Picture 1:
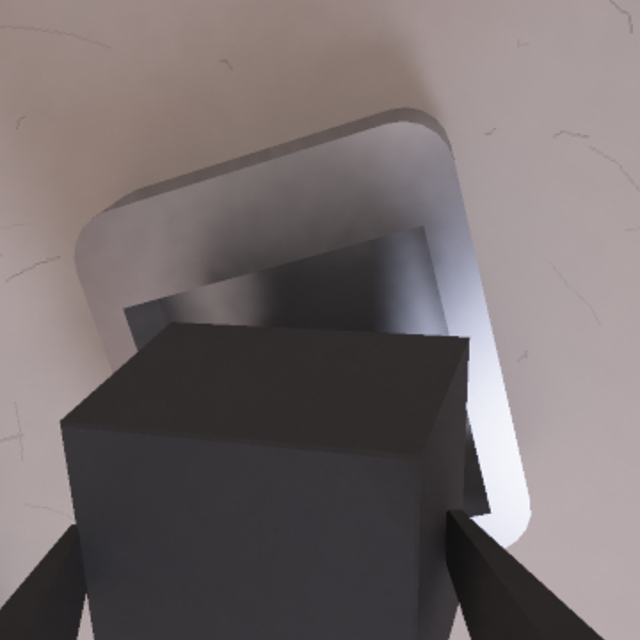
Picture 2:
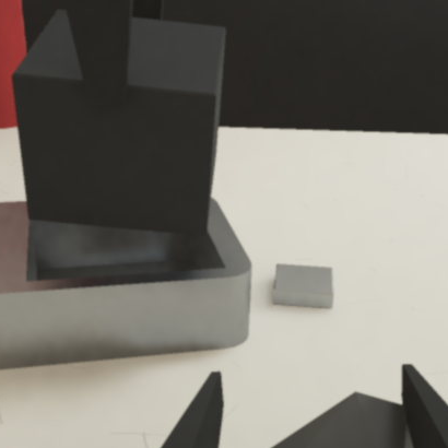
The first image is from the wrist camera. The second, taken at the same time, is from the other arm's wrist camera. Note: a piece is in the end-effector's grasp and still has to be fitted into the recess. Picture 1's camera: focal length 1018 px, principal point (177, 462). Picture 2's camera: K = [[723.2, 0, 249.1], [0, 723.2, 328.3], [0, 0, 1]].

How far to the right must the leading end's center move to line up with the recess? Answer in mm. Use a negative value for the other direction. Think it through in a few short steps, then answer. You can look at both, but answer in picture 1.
Leading end at (317, 463), recess at (307, 411)
Gap along the axis ≈ 18.4 mm
Pushed straight in, it lands at (324, 429)
Its miss has a component of 20.5 px to the right
Scale that way ≈ 4.6 px/mm
Offset = 20.5 / 4.6 = 4.5 mm
Answer: -4.5
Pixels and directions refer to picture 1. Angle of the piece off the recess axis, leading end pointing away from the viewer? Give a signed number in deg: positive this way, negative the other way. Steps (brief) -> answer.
Leading end at (317, 463)
30 mm back along its center line: (272, 538)
If it were straight, that would be at (302, 532)
The difference has a component of 14.6 px away from the viewer
At about 4.91 px/mm, that's 14.6 / 4.91 = 3.0 mm
Its tail end leans asin(3.0 / 30) = 6° that way, so its leading end points toward the viewer
Answer: -6
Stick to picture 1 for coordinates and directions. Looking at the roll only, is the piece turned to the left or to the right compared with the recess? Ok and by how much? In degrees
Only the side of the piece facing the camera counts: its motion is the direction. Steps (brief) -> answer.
Across its leading end, its midline runs from (187, 450) to (460, 477)
Matched to the recess, that would run from (194, 479) to (457, 445)
So it's rolled about 14° to the right
Answer: 14° right
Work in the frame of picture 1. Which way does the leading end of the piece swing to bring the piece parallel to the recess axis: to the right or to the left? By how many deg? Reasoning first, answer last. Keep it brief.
Leading end at (317, 463)
30 mm back along its center line: (272, 538)
If it were straight, that would be at (302, 532)
The difference has a component of 27.6 px to the left
At about 5.65 px/mm, that's 27.6 / 5.65 = 4.9 mm
Its tail end leans asin(4.9 / 30) = 9° that way, so its leading end points to the right
Answer: 9° left
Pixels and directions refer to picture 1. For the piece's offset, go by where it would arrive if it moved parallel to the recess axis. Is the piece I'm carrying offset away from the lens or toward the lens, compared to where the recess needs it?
It's offset away from the lens.
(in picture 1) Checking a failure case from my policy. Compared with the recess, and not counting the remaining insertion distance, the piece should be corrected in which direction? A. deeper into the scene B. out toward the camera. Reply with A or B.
B
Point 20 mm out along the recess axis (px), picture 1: (298, 447)
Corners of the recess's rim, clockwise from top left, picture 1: (122, 308), (423, 225), (491, 513), (212, 565)
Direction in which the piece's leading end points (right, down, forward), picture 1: [0.38, -0.45, 0.81]
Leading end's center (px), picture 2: (131, 184)
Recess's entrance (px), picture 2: (120, 235)
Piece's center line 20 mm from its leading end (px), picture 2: (130, 132)
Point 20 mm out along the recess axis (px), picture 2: (117, 183)
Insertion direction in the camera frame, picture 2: [-0.04, 0.86, 0.50]
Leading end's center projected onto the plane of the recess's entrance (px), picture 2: (133, 232)
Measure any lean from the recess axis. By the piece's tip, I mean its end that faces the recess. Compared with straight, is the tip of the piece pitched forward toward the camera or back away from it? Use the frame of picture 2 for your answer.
The tip is pitched back away from the camera.
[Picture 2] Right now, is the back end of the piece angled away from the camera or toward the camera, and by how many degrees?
Toward the camera, 11 degrees
